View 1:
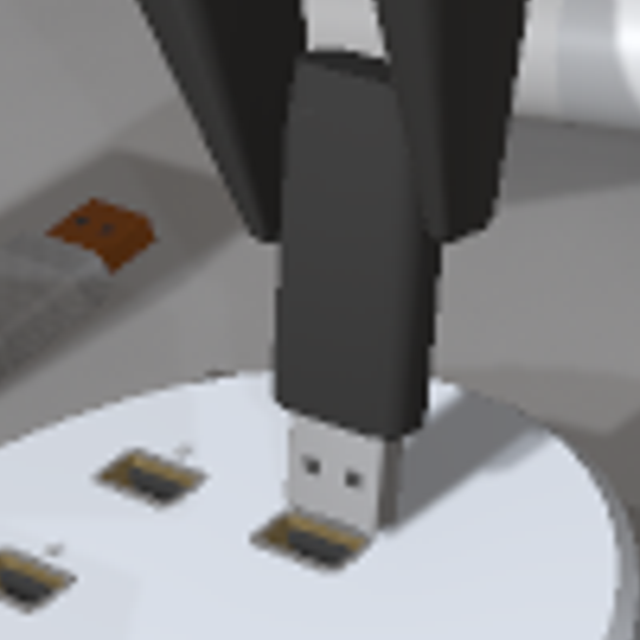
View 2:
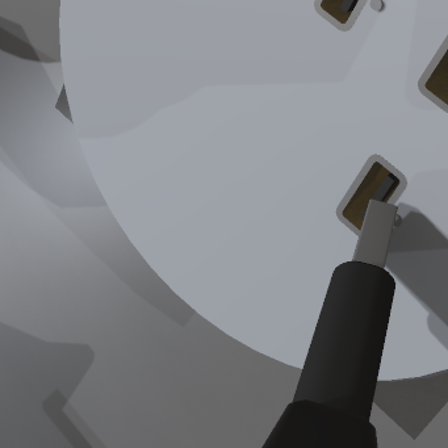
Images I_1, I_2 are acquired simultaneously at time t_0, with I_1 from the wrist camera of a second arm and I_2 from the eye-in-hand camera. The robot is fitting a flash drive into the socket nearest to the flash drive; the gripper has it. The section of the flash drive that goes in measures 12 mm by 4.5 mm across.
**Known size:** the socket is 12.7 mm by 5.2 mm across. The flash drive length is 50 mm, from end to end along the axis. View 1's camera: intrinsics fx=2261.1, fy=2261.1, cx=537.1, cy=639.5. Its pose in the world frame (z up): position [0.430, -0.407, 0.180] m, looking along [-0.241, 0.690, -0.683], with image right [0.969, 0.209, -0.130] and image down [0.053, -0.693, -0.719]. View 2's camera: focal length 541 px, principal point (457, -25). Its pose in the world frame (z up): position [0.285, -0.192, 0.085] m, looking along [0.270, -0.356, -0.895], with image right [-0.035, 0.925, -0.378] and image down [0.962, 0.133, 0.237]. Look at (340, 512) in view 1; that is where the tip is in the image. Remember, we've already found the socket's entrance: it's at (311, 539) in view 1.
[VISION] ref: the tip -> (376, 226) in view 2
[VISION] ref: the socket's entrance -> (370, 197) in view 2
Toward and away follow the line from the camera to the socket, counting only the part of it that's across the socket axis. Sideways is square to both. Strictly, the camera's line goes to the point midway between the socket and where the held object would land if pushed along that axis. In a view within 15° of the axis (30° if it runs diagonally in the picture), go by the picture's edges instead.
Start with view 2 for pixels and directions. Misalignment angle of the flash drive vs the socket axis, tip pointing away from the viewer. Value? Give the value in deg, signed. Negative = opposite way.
-6

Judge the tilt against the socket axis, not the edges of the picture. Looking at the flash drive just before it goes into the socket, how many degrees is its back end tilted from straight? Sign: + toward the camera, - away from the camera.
-6°

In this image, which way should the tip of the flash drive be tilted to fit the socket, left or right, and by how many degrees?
Right, 21 degrees

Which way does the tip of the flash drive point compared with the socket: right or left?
Left

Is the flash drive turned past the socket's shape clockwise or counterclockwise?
counterclockwise

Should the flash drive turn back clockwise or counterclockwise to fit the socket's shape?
clockwise

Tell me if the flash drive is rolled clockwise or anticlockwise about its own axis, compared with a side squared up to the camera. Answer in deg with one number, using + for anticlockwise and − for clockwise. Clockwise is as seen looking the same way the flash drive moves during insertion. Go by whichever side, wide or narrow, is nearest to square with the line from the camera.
-2

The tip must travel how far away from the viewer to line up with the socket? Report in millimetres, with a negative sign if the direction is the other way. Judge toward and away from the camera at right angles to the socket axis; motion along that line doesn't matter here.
-2

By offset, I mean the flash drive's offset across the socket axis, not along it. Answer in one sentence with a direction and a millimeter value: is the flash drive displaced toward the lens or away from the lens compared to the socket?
It is displaced 2 mm away from the lens.

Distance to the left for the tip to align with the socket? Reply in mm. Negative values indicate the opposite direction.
+4
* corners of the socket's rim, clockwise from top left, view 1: (256, 538), (289, 512), (367, 541), (334, 568)
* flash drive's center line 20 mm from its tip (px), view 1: (353, 343)
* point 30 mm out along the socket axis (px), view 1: (229, 310)
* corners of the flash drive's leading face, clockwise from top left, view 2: (370, 197), (398, 205), (382, 254), (355, 247)
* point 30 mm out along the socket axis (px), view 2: (241, 342)
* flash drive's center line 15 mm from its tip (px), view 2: (352, 322)
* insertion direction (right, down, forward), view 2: [0.32, -0.14, 0.94]
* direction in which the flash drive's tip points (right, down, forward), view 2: [0.09, -0.43, 0.90]
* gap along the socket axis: 2 mm
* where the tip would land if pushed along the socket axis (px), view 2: (381, 219)
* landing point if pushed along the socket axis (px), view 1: (344, 526)

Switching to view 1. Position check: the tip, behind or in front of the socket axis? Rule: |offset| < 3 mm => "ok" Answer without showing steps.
ok
